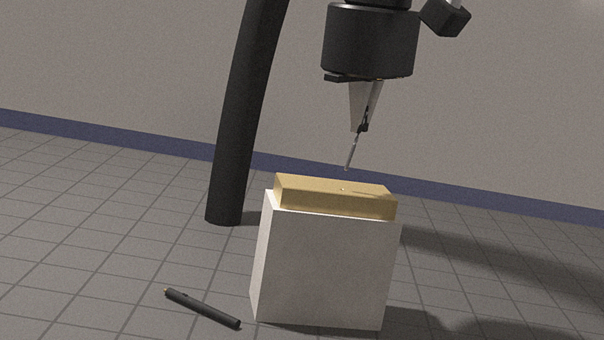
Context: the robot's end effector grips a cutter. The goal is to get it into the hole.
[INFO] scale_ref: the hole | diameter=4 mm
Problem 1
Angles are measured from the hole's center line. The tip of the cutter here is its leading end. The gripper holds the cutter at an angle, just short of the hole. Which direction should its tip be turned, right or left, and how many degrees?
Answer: Right, 9 degrees
